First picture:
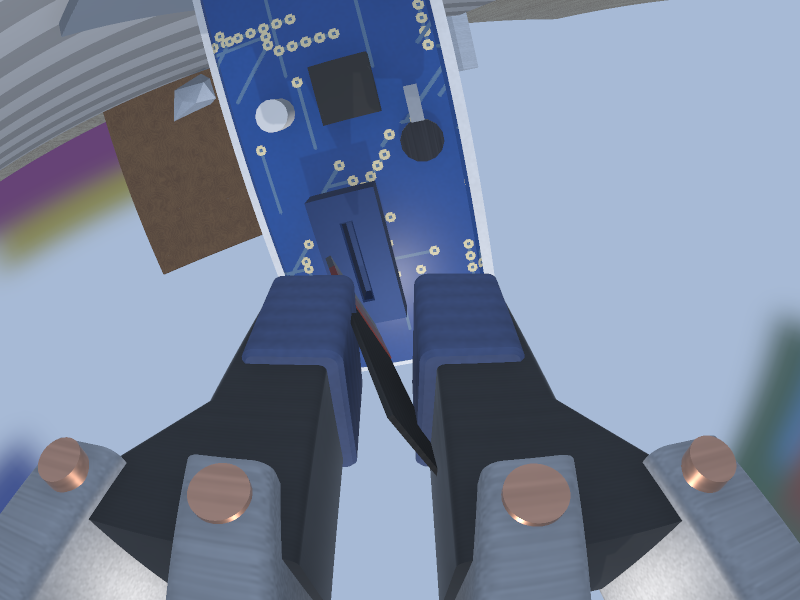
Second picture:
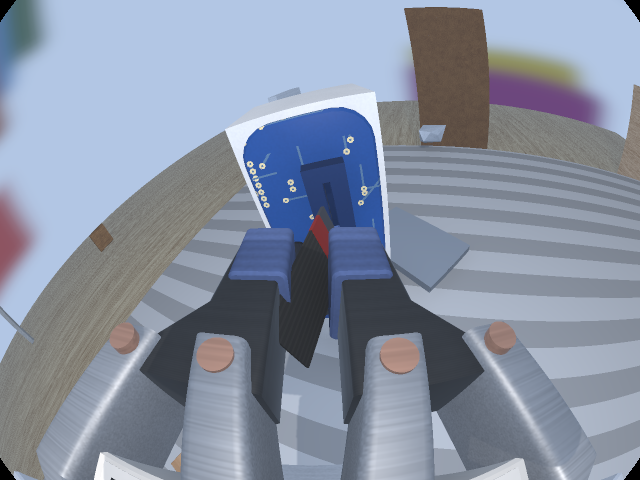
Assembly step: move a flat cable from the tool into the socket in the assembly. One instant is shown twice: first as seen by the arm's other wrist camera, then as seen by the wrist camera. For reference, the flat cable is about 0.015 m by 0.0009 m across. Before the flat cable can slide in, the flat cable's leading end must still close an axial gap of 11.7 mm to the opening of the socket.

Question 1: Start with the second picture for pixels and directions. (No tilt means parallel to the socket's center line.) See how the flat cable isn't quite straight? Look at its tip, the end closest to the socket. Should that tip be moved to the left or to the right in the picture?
Left
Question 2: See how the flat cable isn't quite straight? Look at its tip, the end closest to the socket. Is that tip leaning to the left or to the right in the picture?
Right
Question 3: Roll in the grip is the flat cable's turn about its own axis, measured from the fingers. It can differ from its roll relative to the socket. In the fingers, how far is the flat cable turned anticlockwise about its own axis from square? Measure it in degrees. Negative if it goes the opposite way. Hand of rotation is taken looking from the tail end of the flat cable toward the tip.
26
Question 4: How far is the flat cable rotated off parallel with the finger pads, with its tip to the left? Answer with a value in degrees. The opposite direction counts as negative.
-16
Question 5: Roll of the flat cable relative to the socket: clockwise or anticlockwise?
Anticlockwise
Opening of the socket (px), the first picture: [357, 263]
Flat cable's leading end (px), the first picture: [351, 293]
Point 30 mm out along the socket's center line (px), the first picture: [333, 363]
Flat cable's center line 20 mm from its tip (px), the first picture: [383, 366]
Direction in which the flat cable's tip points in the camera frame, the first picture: [-0.29, -0.44, 0.85]
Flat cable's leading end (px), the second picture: [334, 229]
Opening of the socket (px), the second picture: [331, 206]
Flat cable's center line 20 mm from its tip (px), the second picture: [312, 286]
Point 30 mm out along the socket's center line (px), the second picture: [341, 282]
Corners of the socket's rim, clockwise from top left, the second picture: [323, 184], [329, 183], [339, 225], [333, 226]
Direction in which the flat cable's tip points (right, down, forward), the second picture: [0.27, -0.63, 0.73]
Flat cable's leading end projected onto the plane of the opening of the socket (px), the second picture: [330, 206]
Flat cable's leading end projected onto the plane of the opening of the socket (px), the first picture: [359, 263]
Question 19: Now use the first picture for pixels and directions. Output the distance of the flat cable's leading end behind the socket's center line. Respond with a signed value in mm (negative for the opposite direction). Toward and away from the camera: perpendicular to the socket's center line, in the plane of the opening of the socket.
0
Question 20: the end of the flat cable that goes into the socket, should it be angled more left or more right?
right
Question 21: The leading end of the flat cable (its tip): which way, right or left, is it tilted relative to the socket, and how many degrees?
Left, 17°
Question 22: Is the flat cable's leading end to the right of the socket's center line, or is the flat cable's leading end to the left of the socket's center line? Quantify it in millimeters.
0 mm
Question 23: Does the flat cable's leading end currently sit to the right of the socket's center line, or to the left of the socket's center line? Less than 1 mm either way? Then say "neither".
neither
